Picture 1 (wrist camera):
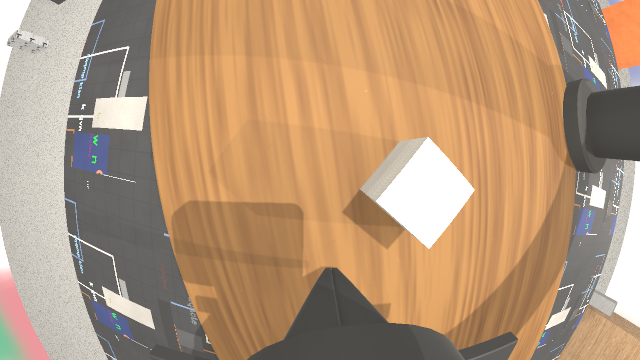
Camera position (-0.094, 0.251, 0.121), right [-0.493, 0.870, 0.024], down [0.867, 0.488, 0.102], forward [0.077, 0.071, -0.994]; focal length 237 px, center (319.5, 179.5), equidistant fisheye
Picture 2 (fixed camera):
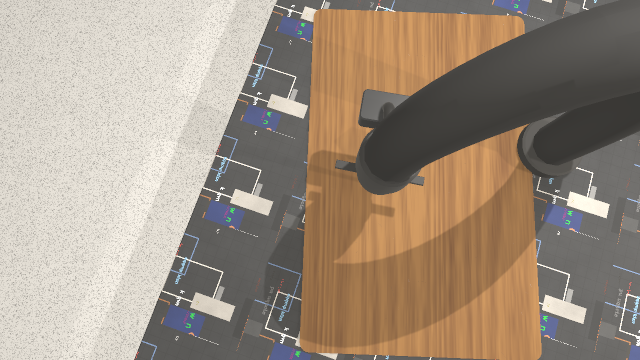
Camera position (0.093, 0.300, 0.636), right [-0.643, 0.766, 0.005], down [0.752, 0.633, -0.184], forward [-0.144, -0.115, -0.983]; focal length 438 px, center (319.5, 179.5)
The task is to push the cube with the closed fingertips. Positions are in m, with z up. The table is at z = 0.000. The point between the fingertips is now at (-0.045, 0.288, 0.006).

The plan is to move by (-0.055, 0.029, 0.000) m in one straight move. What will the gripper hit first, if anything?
The cube

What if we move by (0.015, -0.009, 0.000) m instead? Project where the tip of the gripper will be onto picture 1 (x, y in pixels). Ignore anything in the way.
(303, 284)

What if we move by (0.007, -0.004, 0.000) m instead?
(317, 277)
